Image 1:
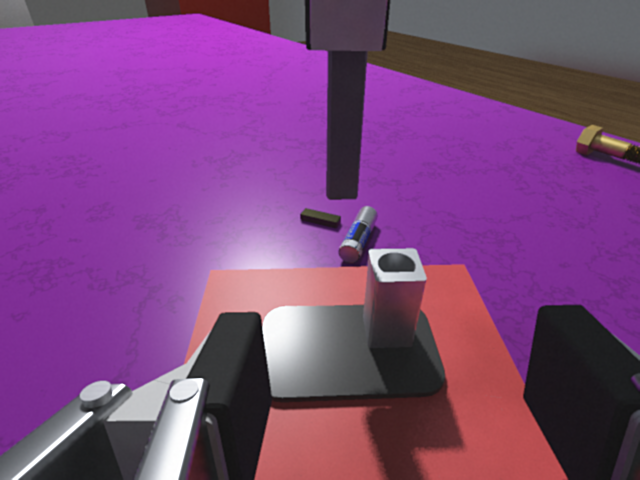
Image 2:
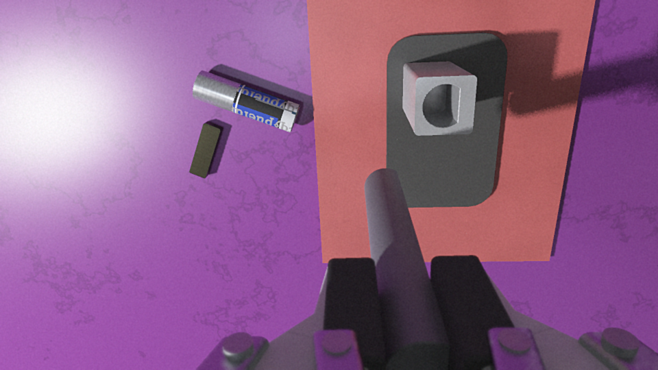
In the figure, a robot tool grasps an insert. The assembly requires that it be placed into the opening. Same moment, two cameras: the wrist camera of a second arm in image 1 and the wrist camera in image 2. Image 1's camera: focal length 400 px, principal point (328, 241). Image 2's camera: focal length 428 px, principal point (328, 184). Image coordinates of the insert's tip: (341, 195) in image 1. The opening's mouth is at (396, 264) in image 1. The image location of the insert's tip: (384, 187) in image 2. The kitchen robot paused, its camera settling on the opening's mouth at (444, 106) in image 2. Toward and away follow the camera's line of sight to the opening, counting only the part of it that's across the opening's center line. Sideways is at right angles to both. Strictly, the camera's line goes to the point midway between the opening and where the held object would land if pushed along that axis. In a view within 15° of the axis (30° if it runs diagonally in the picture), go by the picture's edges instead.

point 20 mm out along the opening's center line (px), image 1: (402, 227)
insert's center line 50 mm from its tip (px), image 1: (346, 81)
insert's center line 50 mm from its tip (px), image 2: (401, 265)
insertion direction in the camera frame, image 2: [0.05, -0.38, 0.92]
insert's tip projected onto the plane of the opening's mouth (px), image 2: (381, 166)
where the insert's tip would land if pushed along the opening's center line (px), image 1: (340, 234)

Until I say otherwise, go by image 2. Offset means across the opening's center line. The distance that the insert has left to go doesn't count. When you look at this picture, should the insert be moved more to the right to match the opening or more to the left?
right

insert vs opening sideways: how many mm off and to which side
31.3 mm, left

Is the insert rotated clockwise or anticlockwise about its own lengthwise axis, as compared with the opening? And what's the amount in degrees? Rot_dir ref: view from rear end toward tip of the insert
0°

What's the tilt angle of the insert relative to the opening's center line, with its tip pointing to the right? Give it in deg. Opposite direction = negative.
-1

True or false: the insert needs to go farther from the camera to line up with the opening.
False

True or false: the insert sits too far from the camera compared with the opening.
True
